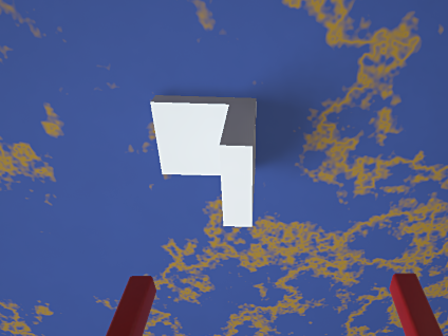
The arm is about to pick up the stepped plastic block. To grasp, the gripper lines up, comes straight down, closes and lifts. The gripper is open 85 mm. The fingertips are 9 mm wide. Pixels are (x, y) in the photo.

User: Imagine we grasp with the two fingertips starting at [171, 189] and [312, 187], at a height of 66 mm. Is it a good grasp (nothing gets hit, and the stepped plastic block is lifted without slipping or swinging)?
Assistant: Yes.
